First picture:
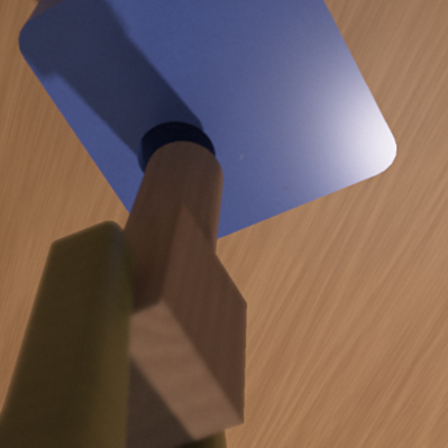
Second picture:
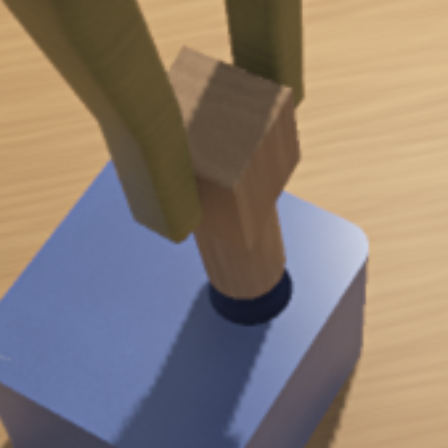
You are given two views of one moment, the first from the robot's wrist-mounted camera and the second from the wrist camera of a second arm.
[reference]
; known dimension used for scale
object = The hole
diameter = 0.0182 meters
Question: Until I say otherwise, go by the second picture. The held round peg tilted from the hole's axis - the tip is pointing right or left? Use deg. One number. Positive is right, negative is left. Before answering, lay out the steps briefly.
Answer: Tip at [245, 260]
50 mm back along its center line: [216, 149]
If it were straight, that would be at [232, 113]
The difference has a component of 18.3 px left
At about 5.71 px/mm, that's 18.3 / 5.71 = 3.2 mm
Its tail end leans asin(3.2 / 50) = 4° that way, so its tip points right
=> +4
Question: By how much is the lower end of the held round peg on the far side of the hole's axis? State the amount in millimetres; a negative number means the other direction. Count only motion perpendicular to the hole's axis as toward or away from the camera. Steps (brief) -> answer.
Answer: The second picture: tip at [245, 260], hole at [250, 288]
The first picture: tip at [184, 177], hole at [176, 155]
Let g be the gap along the axis, d the offset away from the second picture's camera, and s the offset to the right in the second picture
s ≈ -0.6 mm
In the second picture it looks 5.8 mm out along the axis: 0.5 g + 0.87 d = 5.8
In the first picture it looks 2.0 mm across the axis (right is positive): 0.91 d - 0.41 s = 2.0
Solving: g = 8.2 mm, d = 1.9 mm
=> +1.9
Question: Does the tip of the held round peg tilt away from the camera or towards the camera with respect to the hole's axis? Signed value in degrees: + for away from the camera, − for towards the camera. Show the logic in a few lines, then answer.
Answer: If it were straight, the held round peg would be seen about 31° from end-on
It's seen about 24° from end-on
Its tail end leans 31 - 24 = 7° towards the camera, so its tip points away from the camera
=> +7
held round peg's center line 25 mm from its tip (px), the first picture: [170, 238]
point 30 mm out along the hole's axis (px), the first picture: [172, 239]
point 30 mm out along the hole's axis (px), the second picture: [243, 210]
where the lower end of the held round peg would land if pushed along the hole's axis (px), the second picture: [246, 280]
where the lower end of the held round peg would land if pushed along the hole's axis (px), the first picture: [184, 157]
